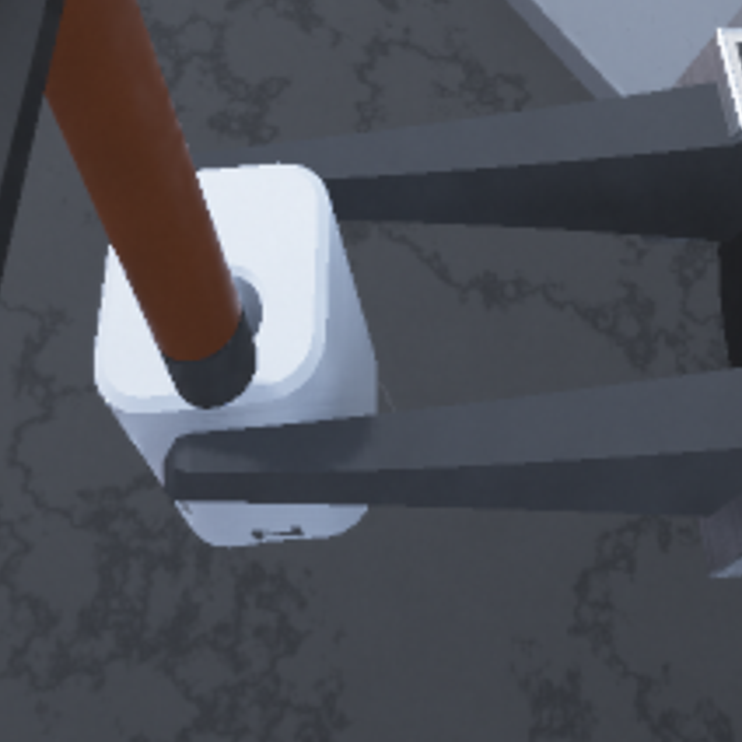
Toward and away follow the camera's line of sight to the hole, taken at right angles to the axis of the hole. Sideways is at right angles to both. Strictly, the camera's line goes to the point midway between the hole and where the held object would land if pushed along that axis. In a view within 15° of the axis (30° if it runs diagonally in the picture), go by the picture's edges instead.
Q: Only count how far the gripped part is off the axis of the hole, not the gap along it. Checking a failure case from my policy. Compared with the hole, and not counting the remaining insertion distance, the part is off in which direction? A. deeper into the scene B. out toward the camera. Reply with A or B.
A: B
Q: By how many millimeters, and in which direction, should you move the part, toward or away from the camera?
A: 8.8 mm away from the camera
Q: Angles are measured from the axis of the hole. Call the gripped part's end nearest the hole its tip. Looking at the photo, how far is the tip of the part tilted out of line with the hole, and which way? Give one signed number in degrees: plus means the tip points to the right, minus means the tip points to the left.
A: -2°
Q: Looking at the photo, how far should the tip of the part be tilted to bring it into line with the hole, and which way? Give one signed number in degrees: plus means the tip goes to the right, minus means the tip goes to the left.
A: 2°
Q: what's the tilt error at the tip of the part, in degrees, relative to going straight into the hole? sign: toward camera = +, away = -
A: +3°
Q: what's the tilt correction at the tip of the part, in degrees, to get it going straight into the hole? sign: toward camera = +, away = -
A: -3°
